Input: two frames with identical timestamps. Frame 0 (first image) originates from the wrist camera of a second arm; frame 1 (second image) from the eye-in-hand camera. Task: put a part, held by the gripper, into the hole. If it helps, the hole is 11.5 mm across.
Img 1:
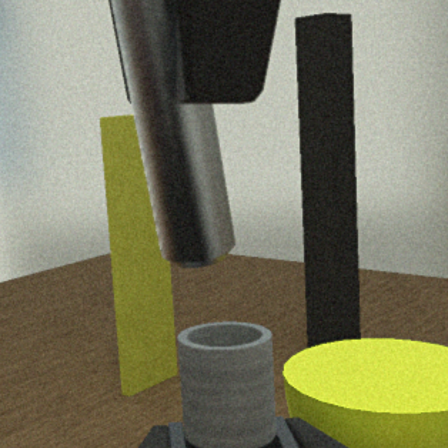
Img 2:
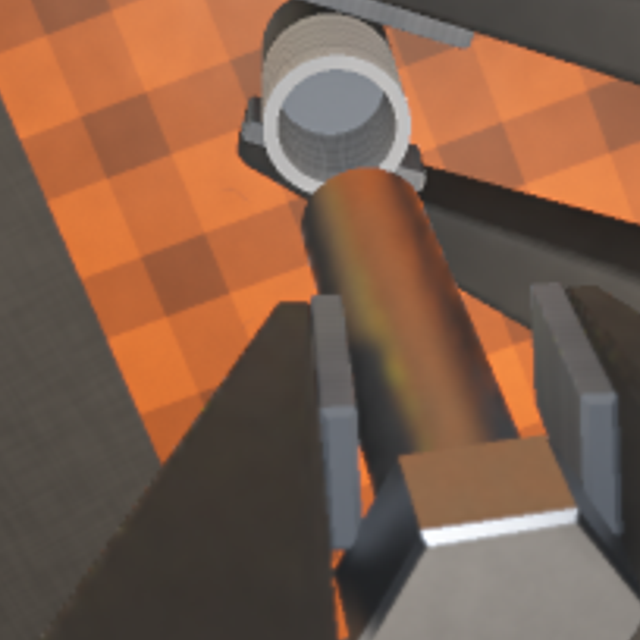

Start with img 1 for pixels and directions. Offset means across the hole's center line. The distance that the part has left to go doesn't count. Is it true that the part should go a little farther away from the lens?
Yes

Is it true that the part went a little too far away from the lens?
No

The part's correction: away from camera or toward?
Away from the camera.

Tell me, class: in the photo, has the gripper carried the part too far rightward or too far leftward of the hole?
It has carried it too far leftward.

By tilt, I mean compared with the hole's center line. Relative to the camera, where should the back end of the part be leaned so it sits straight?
Away from the camera

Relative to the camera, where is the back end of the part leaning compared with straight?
Toward the camera

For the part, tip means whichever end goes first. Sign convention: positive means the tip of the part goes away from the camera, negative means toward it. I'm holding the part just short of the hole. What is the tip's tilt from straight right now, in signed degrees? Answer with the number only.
10

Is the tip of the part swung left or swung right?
It's swung right.
